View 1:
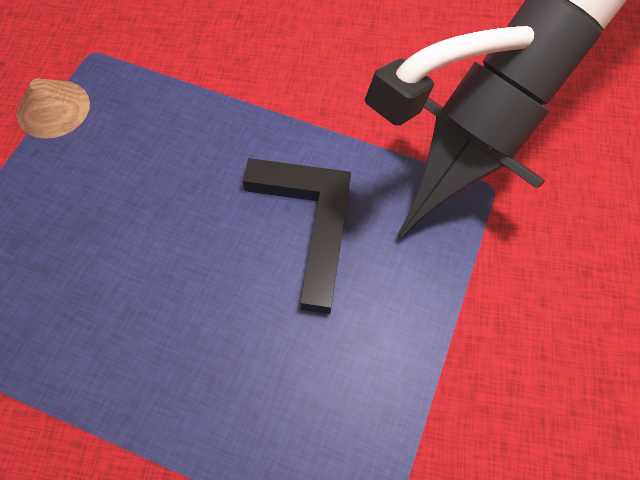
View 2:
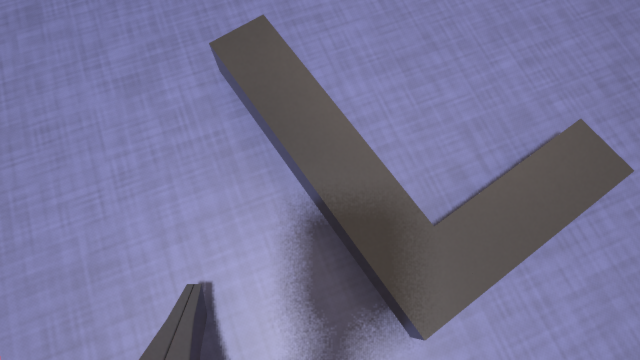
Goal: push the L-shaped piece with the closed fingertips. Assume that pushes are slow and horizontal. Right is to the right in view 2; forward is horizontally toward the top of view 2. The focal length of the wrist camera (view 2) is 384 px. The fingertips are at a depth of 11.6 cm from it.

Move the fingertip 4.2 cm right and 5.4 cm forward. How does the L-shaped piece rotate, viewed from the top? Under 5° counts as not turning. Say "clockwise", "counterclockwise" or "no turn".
clockwise

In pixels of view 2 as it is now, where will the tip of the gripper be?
[335, 136]
